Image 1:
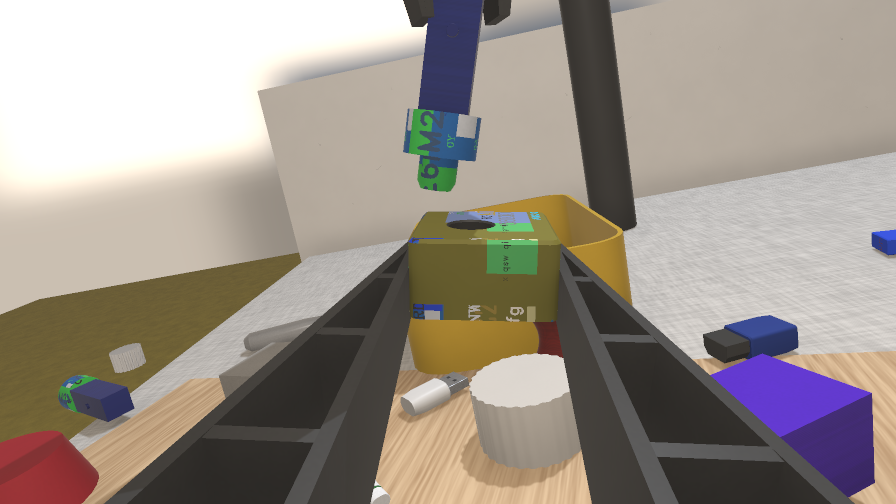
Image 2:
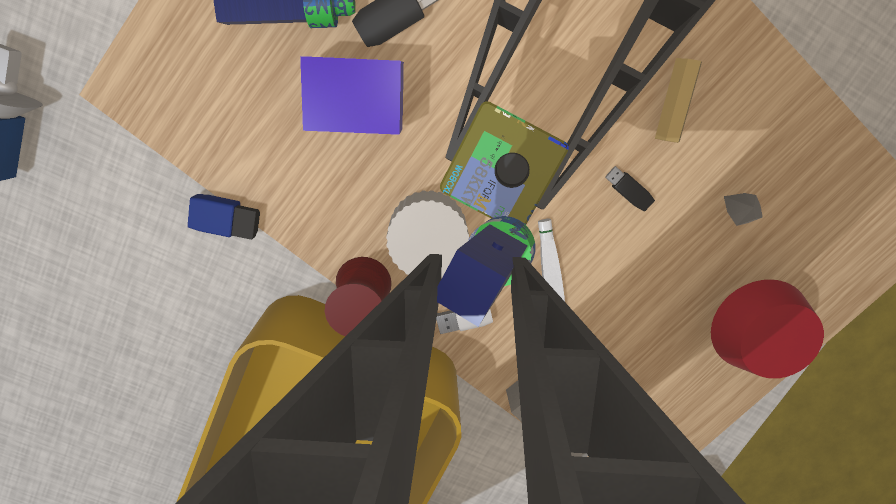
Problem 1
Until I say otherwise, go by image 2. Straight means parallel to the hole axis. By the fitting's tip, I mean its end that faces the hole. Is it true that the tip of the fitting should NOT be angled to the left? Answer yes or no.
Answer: no
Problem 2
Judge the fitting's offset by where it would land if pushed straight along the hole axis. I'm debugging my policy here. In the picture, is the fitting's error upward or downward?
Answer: Downward
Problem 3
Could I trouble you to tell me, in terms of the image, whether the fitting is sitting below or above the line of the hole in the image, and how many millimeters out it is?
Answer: Below, 25.6 mm
